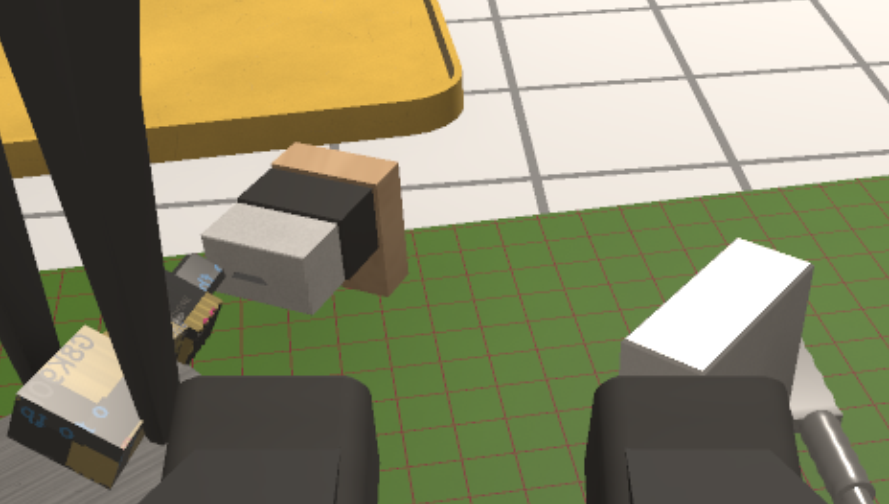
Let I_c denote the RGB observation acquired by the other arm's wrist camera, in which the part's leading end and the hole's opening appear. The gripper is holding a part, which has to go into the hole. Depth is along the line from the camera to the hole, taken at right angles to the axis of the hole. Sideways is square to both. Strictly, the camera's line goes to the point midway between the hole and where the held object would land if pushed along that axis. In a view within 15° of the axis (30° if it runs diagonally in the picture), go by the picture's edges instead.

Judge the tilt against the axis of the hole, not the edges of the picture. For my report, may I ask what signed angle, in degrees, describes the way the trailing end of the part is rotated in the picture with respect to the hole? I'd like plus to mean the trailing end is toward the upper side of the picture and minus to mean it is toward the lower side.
-6°
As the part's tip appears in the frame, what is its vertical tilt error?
Tip tilted up
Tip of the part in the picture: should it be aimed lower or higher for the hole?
lower
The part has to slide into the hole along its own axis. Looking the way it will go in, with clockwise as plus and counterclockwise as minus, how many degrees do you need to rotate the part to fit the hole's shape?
-27°
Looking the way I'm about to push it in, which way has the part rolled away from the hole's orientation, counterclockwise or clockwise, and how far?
Clockwise, 27°.
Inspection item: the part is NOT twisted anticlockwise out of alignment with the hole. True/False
True
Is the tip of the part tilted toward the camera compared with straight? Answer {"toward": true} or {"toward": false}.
{"toward": false}
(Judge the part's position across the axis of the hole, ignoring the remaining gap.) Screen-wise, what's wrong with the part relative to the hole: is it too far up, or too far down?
It's too far up on the screen.
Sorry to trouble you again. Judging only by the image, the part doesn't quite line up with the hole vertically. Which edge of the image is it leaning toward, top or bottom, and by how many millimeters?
Top, 8.3 mm
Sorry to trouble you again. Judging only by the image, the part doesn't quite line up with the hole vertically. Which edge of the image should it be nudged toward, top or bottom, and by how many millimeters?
Bottom, 8.3 mm
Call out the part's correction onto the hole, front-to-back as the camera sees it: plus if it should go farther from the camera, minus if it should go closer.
+15.4 mm
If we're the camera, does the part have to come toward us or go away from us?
away from us
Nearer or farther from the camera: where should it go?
farther
